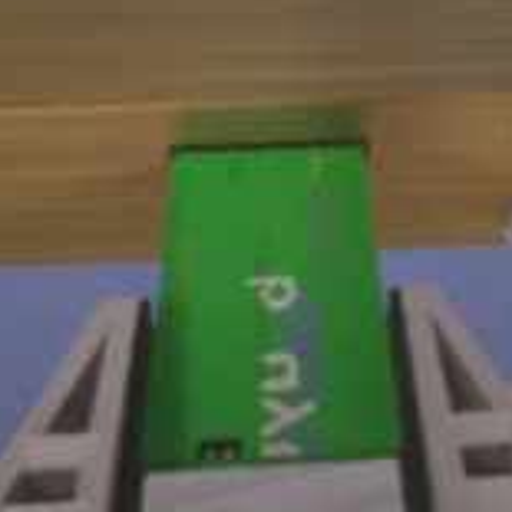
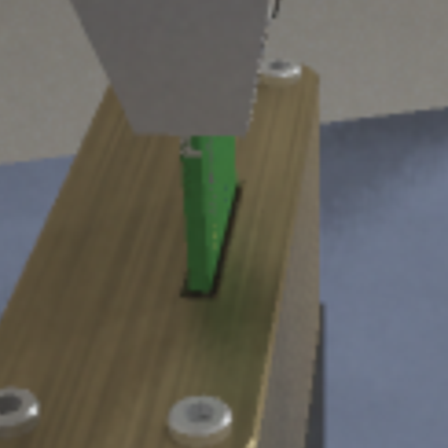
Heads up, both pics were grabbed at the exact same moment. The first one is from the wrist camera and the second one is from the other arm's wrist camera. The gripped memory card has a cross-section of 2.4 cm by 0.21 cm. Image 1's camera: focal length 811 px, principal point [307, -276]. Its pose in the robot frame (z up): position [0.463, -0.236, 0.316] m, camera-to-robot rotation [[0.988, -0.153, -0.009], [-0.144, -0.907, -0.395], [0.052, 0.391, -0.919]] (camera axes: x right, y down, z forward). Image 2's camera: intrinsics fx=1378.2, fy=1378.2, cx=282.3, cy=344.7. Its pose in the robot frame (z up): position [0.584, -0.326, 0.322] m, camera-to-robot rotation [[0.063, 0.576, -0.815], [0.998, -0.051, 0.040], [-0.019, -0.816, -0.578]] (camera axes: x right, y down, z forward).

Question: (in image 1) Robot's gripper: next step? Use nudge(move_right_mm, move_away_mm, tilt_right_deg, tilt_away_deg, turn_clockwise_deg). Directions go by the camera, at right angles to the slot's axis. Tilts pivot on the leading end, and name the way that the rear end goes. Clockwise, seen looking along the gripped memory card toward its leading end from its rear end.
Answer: nudge(0.0, 0.0, 0, 0, 0)
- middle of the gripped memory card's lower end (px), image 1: [269, 154]
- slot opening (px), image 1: [269, 153]
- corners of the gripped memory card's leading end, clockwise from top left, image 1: [174, 152], [363, 145], [362, 156], [175, 163]
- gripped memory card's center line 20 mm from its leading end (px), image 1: [271, 321]
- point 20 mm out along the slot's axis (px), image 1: [270, 319]
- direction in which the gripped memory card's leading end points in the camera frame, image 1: [-0.05, -0.39, 0.92]
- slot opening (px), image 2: [214, 235]
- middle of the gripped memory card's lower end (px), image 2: [214, 234]
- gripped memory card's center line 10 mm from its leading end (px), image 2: [210, 155]
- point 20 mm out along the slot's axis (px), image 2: [205, 71]
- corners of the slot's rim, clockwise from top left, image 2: [215, 182], [241, 183], [213, 296], [184, 295]
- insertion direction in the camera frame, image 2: [0.02, 0.82, 0.58]
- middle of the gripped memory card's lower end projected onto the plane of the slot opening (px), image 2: [214, 235]
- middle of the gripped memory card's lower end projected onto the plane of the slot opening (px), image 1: [269, 153]

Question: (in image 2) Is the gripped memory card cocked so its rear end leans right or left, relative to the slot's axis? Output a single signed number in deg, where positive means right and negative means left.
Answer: 0
